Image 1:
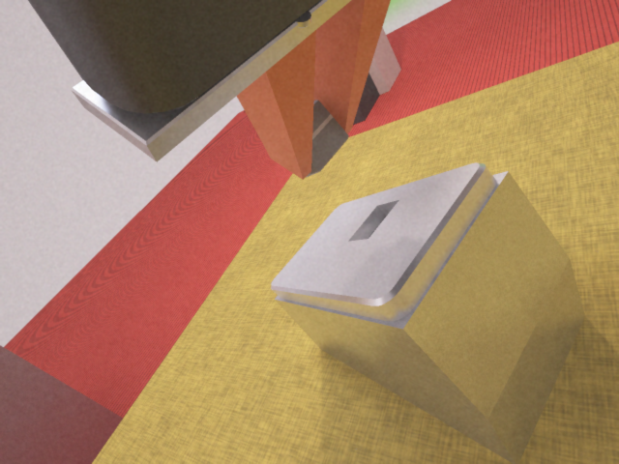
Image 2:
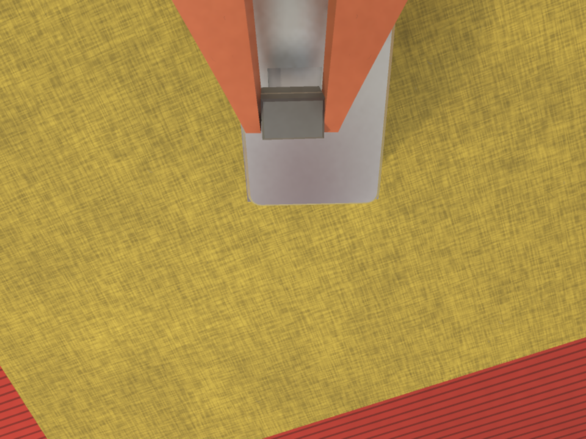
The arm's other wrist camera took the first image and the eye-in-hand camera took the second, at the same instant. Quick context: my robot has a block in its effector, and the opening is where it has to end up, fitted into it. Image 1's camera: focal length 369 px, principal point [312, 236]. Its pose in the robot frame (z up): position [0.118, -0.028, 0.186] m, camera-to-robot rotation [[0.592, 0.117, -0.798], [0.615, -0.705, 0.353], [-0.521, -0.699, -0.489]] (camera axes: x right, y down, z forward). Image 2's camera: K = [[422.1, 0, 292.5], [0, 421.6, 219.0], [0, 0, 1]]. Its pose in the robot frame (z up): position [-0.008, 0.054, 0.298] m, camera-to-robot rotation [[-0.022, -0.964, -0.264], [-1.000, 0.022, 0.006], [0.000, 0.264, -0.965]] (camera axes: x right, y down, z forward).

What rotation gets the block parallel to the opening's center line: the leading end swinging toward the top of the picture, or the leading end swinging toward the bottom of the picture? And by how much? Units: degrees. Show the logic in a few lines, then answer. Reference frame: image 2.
Leading end at [290, 105]
20 mm back along its center line: [293, 119]
If it were straight, that would be at [290, 121]
The difference has a component of 2.3 px toward the top of the picture
At about 2.83 px/mm, that's 2.3 / 2.83 = 0.8 mm
Its rear end leans asin(0.8 / 20) = 2° that way, so its leading end points toward the bottom of the picture
Final answer: Up, 2°
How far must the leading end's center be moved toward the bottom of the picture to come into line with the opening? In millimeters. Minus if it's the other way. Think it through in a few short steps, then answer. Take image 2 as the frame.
Leading end at [290, 105], opening at [295, 86]
Gap along the axis ≈ 35.1 mm
Pushed straight in, it lands at [290, 83]
Its miss has a component of 3.3 px toward the top of the picture
Scale that way ≈ 2.22 px/mm
Offset = 3.3 / 2.22 = 1.5 mm
Final answer: 1.5
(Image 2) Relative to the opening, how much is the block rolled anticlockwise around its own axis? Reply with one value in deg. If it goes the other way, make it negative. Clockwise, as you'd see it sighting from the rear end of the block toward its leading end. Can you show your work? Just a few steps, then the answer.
Across its leading end, its midline runs from [264, 105] to [316, 104]
Matched to the opening, that would run from [264, 106] to [316, 104]
So it's rolled about 1° clockwise
Final answer: -1
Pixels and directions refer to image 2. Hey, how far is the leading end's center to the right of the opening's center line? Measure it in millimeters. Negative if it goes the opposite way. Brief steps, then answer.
Leading end at [290, 105], opening at [295, 86]
Gap along the axis ≈ 35.1 mm
Pushed straight in, it lands at [290, 83]
Its miss has a component of 4.7 px to the left
Scale that way ≈ 2.18 px/mm
Offset = 4.7 / 2.18 = 2.2 mm
Final answer: -2.2
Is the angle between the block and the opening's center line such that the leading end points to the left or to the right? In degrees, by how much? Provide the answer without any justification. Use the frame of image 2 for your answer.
Left, 3°
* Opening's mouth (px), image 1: [373, 220]
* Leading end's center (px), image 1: [327, 158]
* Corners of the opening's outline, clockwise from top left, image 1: [377, 205], [399, 199], [368, 238], [347, 241]
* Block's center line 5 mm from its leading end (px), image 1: [319, 149]
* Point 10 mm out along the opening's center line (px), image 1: [359, 204]
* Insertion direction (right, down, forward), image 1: [0.66, 0.70, 0.25]
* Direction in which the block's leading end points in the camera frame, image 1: [0.67, 0.67, 0.31]
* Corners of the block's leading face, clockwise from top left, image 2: [263, 89], [316, 87], [316, 120], [264, 122]
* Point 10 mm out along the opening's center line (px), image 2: [295, 92]
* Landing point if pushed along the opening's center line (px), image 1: [377, 217]
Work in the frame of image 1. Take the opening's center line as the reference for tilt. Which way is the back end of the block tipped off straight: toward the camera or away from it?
The back end is tipped toward the camera.
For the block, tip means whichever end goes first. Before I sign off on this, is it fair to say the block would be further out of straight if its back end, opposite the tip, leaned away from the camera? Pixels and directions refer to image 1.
No
